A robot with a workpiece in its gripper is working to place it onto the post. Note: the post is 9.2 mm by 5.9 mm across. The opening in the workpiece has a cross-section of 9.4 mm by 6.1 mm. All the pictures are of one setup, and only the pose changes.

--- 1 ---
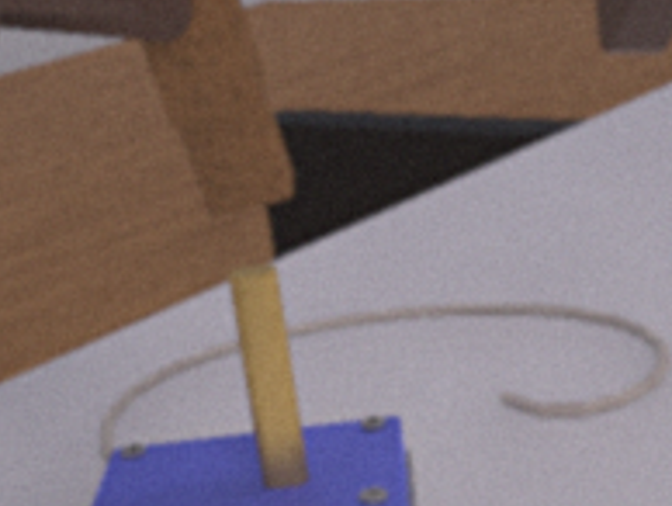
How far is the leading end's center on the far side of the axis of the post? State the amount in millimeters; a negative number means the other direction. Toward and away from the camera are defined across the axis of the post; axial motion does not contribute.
+1
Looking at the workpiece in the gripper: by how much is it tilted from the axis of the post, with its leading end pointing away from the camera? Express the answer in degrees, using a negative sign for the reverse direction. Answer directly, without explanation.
+7.7
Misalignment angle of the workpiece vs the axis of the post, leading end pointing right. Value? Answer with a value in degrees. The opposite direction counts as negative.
+9.4

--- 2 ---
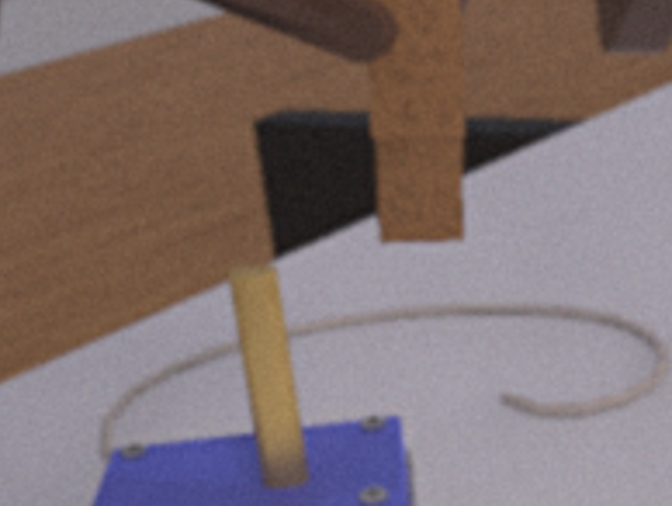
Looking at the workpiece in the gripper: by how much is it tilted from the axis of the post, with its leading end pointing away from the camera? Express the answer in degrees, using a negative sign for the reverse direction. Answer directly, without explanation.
-8.9
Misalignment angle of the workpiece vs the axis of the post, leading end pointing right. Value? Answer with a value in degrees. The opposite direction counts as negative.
-6.1
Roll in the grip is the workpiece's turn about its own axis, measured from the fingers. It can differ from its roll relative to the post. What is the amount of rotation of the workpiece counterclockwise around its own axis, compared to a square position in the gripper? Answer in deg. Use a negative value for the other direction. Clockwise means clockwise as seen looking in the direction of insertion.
+29.6

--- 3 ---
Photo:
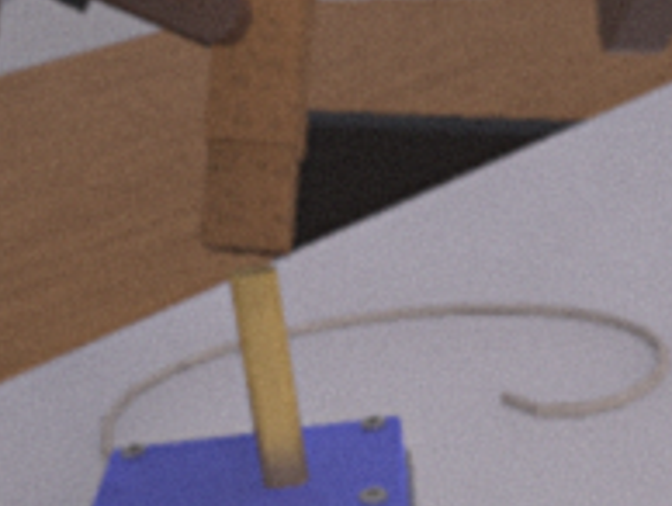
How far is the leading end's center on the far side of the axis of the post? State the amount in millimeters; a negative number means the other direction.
-1
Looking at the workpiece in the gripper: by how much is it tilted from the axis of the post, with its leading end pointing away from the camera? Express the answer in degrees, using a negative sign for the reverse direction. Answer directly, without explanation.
-23.0
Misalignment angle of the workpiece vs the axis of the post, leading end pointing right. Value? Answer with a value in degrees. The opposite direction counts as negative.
-14.0
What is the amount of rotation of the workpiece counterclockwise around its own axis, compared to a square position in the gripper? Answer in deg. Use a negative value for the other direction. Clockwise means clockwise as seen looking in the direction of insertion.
+20.3

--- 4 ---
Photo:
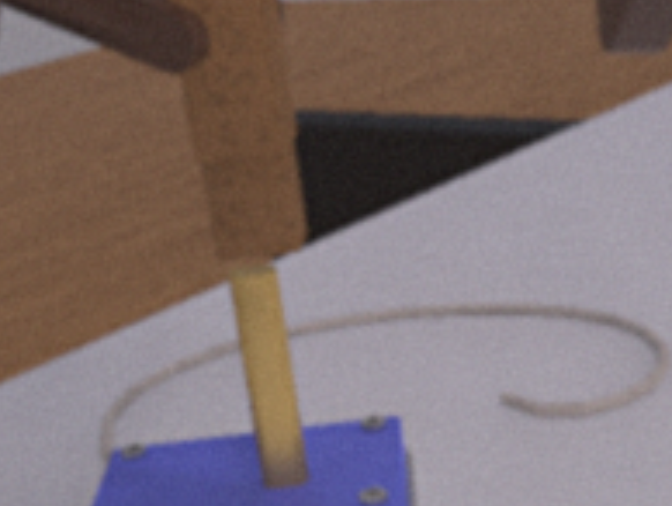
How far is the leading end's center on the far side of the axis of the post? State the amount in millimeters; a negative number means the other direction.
-1
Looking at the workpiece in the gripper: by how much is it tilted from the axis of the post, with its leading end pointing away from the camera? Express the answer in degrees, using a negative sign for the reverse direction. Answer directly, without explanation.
+0.3
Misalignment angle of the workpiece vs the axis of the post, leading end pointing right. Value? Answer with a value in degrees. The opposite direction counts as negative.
0.0
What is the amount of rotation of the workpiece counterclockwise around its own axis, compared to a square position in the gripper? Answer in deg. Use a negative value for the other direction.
+23.8

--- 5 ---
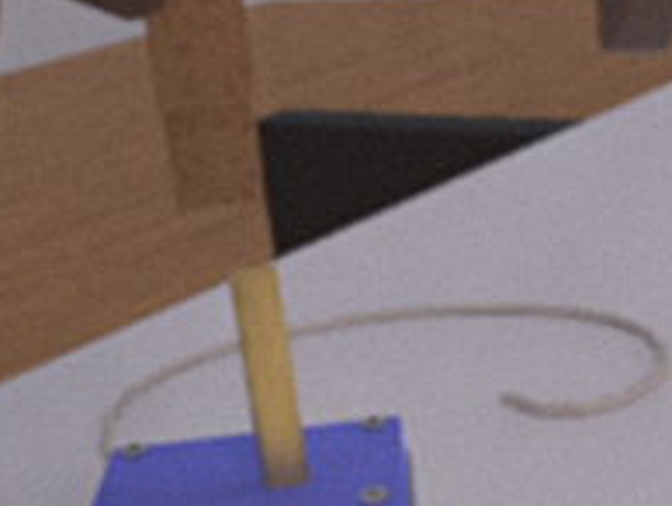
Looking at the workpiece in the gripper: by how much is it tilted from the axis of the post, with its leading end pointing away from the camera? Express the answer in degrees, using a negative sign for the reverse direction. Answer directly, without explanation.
+6.7
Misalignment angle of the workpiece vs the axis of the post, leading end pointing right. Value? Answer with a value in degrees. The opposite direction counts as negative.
-1.5

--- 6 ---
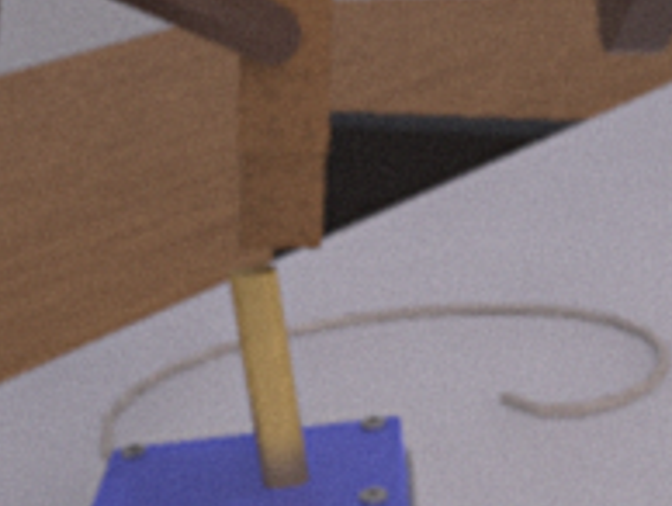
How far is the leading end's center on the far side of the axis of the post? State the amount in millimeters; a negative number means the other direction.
+10
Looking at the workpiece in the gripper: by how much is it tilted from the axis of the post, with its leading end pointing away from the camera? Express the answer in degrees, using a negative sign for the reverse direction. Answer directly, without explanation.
+1.2
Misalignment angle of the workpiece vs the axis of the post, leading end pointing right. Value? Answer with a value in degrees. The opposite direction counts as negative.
-9.5
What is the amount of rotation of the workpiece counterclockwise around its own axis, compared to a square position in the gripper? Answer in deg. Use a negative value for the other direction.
0.0
